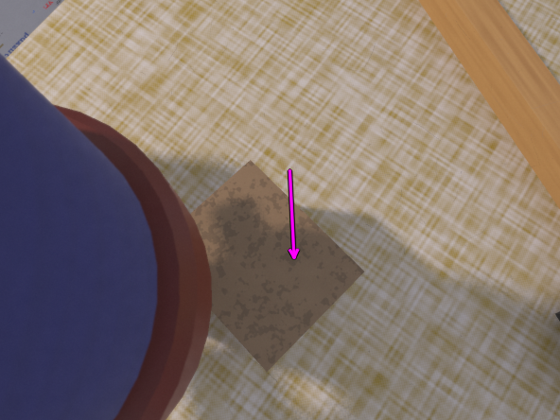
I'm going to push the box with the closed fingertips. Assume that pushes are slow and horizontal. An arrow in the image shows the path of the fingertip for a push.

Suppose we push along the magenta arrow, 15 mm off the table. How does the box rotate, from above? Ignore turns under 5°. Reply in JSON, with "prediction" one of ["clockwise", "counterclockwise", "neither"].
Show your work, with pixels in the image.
The push goes from [289, 170] to [294, 257].
In the image, it goes mostly down.
The center of mass is at [258, 267].
The push's line passes right of the center of mass.
Pushing down, right of the center of mass, turns it clockwise.
Answer: {"prediction": "clockwise"}
